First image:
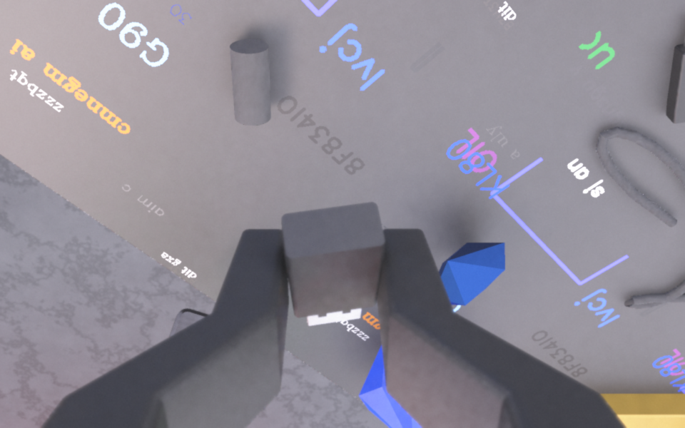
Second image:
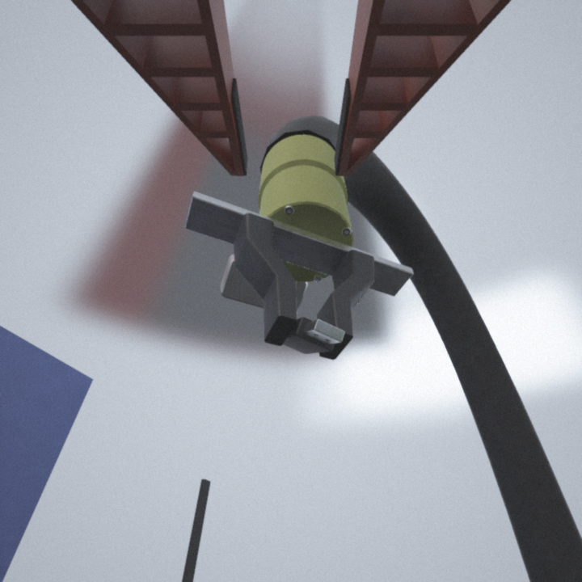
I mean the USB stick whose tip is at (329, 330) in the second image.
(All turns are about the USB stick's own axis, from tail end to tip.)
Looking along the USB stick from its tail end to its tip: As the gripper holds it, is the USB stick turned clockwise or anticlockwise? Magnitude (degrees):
8.6 degrees anticlockwise
